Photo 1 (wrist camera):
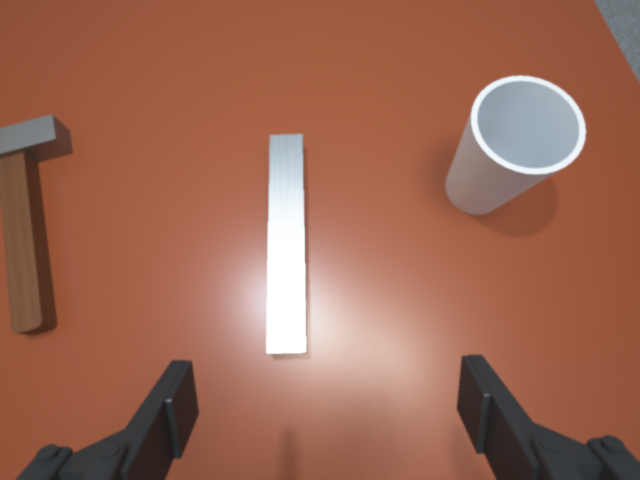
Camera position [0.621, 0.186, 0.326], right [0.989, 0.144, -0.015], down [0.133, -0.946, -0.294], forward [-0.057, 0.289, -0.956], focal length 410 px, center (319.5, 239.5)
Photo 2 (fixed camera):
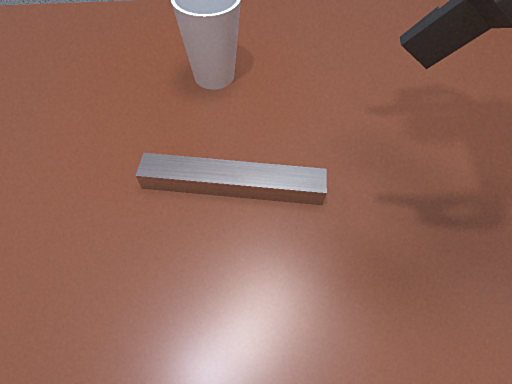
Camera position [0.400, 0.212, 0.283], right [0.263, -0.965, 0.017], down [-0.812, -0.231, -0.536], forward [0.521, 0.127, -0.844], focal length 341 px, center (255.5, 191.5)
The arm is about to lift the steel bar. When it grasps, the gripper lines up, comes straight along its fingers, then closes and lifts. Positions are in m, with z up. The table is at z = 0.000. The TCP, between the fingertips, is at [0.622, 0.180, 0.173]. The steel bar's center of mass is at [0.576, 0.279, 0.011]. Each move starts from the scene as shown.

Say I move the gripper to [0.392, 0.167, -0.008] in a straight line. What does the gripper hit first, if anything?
The table

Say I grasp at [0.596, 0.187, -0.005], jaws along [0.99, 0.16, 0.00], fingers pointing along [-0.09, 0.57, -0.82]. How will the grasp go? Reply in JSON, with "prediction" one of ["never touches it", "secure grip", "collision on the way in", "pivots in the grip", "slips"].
{"prediction": "collision on the way in"}

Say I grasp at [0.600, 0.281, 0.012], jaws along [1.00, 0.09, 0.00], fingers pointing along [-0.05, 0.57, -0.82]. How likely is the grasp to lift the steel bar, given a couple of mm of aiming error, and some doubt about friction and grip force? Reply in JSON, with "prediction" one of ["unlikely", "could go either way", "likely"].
{"prediction": "likely"}
